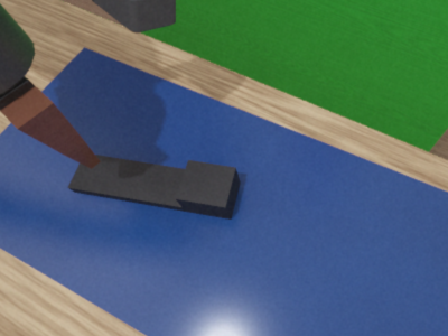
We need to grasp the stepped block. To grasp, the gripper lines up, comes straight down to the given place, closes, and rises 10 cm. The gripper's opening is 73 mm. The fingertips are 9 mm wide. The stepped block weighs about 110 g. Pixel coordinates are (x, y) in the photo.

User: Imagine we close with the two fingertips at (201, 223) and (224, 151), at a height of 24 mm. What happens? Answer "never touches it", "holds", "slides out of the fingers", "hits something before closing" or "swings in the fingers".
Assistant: holds
